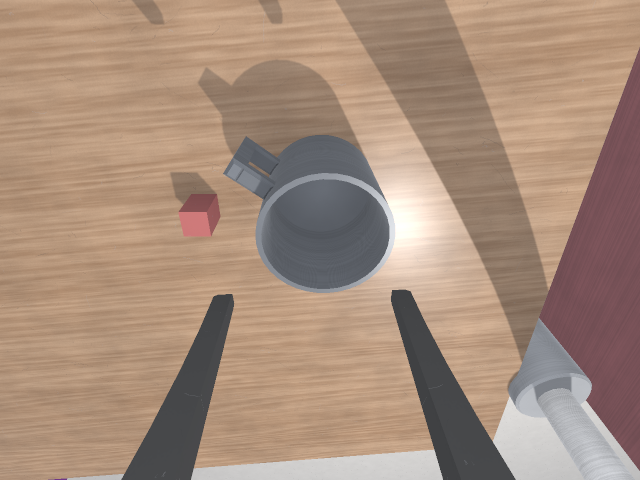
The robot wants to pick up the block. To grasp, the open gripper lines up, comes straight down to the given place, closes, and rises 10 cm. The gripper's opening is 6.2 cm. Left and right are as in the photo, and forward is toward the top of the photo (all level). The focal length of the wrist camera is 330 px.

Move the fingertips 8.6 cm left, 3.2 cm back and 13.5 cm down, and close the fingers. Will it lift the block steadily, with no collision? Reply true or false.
true

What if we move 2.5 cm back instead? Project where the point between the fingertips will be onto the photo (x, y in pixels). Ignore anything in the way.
[313, 340]

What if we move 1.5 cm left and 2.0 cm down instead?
[279, 266]

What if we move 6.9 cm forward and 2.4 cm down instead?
[309, 98]

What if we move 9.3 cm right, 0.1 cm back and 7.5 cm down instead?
[467, 209]

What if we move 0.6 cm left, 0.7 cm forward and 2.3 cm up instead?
[294, 328]

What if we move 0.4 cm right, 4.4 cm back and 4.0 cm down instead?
[319, 307]

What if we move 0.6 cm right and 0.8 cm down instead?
[326, 283]

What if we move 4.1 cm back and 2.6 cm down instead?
[313, 322]
